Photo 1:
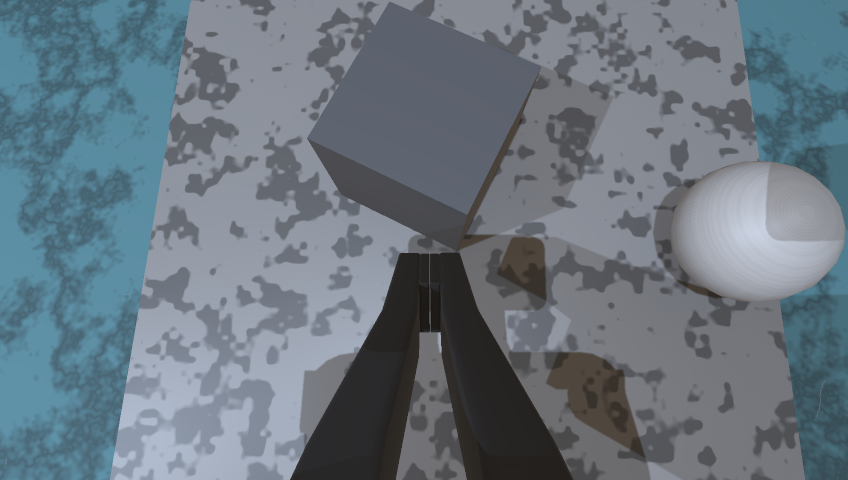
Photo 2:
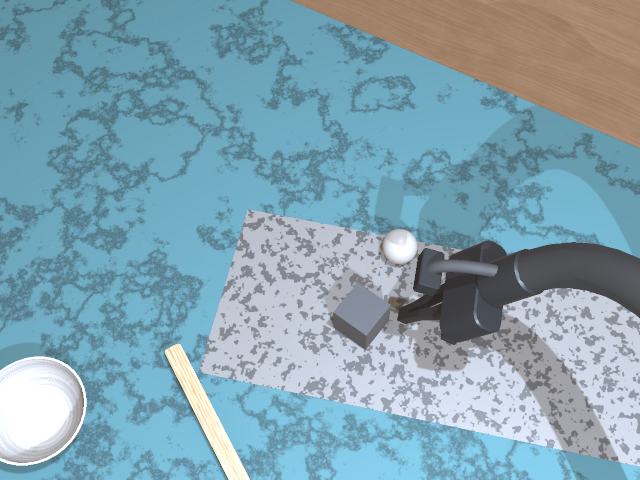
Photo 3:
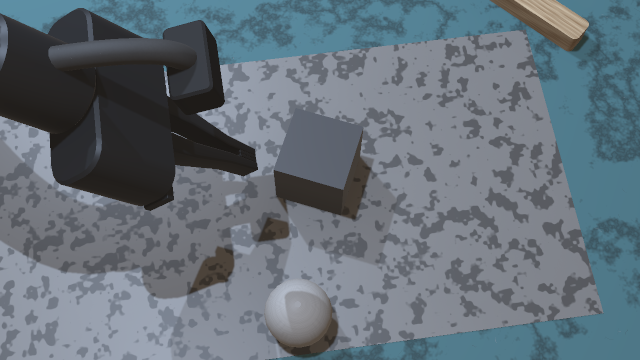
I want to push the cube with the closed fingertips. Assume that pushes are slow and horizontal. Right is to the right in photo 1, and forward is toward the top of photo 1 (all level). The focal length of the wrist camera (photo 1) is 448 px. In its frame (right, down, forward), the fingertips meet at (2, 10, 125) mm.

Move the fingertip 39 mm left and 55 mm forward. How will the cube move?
It slides, and turns clockwise by about 25° (seen from above).
